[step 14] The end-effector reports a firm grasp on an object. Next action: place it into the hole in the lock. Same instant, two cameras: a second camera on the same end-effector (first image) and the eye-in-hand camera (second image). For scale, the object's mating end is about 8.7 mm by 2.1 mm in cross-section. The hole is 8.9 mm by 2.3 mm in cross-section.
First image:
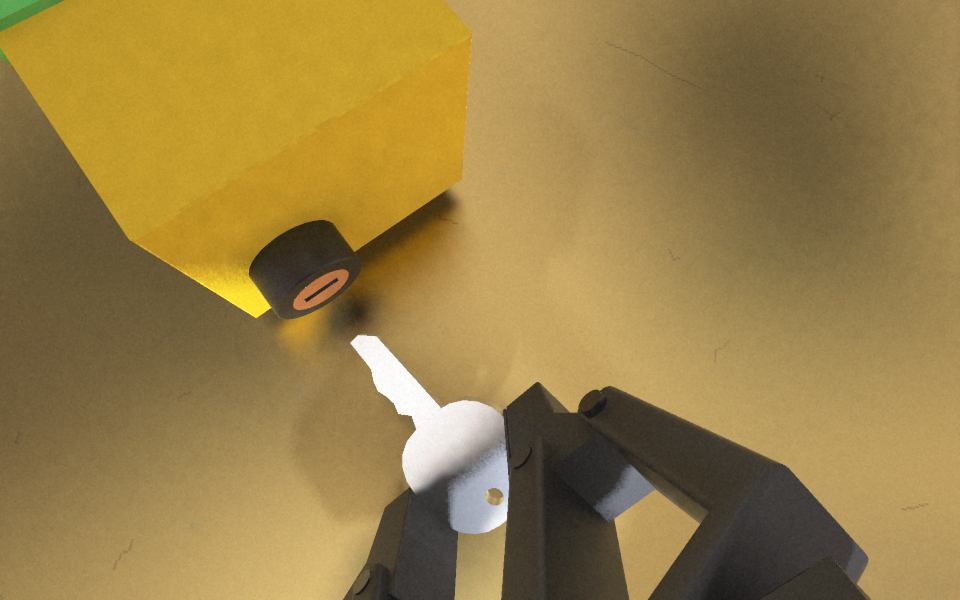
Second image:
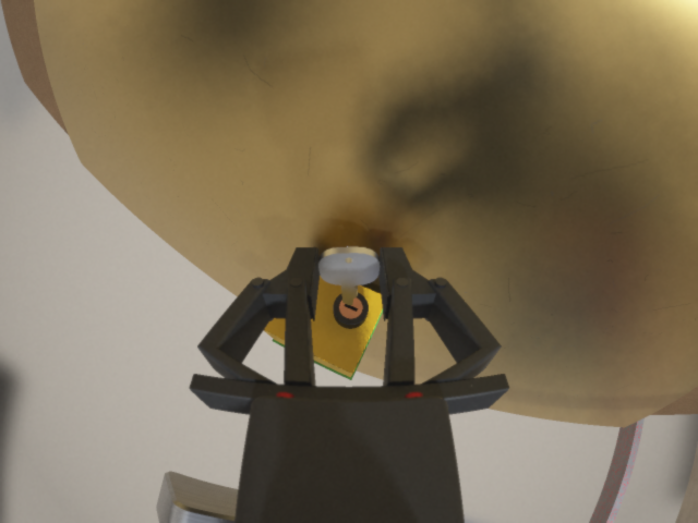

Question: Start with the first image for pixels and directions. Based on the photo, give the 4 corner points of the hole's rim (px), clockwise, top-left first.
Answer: [303, 299], [336, 277], [338, 280], [306, 302]
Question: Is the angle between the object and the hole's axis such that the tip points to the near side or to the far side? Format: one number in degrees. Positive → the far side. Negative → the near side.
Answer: -5
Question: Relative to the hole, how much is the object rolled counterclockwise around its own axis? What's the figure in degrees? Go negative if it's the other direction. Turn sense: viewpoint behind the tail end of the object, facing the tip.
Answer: 25
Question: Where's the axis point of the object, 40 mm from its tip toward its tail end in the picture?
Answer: [476, 472]
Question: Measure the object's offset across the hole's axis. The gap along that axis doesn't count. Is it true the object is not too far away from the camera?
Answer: Yes
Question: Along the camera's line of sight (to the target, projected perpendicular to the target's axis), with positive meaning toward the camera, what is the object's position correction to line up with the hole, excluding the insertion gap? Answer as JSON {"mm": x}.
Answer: {"mm": -2}
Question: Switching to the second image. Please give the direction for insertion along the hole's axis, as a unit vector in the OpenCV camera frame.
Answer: [-0.03, 0.45, 0.89]
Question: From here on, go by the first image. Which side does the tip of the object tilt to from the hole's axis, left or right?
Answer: left
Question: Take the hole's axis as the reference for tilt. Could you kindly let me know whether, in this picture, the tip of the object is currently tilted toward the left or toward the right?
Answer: The tip is tilted toward the left.
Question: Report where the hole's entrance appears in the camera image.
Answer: [321, 289]
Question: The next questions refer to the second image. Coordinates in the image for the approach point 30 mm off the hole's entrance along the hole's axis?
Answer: [352, 290]
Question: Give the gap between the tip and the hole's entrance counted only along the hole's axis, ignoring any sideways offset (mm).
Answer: 15 mm
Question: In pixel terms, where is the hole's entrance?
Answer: [350, 307]
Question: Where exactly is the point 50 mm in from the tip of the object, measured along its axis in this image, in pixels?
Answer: [348, 252]
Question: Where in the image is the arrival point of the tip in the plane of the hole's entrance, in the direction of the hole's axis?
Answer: [349, 310]
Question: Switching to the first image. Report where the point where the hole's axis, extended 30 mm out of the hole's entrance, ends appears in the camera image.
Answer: [397, 393]
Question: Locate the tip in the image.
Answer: [356, 338]
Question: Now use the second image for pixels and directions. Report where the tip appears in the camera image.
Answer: [350, 303]
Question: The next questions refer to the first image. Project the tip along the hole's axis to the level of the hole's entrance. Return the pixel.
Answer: [319, 287]
